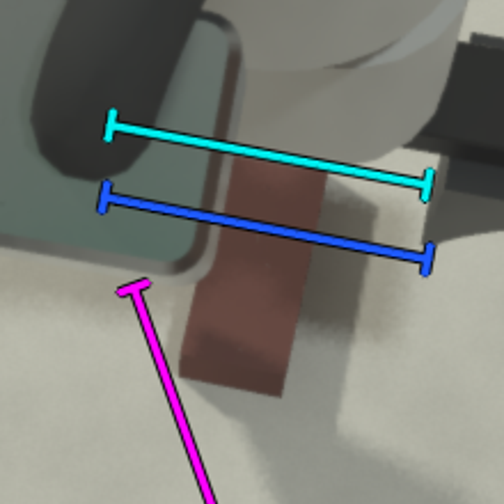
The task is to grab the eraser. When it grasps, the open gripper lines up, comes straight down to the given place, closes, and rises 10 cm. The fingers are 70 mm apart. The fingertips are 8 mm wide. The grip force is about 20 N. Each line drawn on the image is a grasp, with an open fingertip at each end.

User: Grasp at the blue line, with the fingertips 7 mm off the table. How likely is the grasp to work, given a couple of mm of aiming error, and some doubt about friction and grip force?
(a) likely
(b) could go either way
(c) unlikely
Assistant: a
